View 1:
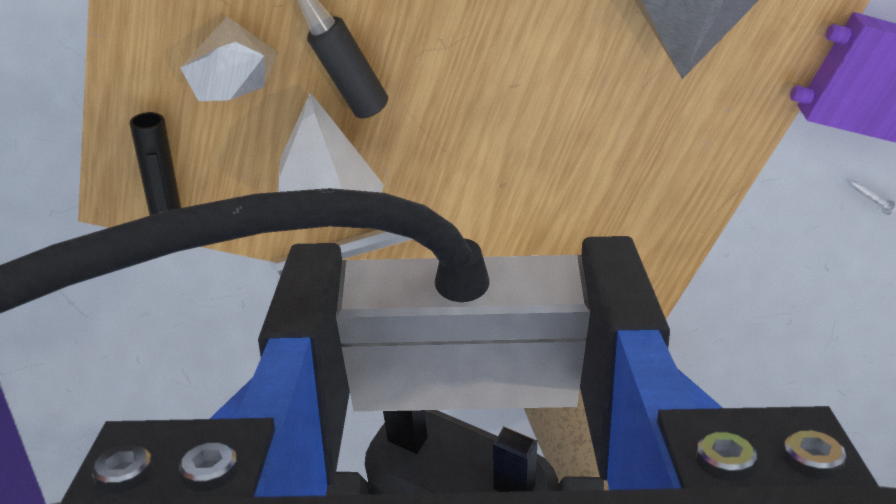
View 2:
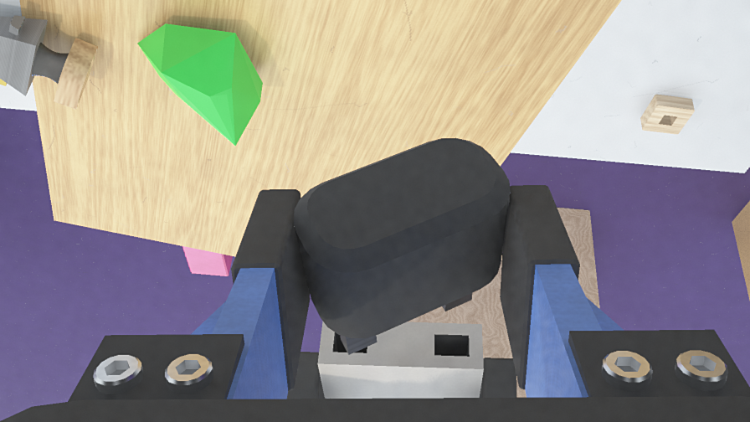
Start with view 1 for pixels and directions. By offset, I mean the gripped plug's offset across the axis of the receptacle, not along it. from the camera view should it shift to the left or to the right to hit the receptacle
to the right

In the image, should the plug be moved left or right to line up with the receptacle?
Right

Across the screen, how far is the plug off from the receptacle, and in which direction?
1.4 mm to the left
